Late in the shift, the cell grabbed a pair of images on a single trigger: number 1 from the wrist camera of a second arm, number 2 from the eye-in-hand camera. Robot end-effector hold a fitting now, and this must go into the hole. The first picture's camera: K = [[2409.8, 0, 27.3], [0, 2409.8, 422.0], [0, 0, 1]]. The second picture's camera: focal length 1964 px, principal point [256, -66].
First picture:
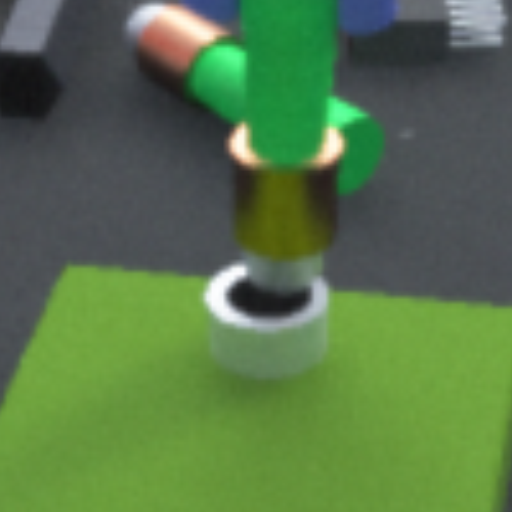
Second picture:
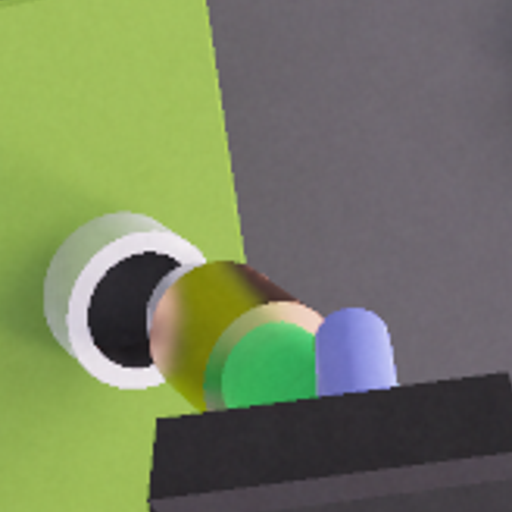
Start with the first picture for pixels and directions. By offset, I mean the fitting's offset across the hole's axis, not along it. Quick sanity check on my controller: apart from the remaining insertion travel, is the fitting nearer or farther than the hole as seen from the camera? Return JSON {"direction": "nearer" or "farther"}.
{"direction": "farther"}

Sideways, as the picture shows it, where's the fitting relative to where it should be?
Too far right

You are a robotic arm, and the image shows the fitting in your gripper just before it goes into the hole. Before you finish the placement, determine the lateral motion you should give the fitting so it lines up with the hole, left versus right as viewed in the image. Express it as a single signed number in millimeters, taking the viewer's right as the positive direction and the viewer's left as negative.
-1.8 mm

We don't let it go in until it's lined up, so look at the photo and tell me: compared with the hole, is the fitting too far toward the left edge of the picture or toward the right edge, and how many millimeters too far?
Toward the right edge, 1.8 mm
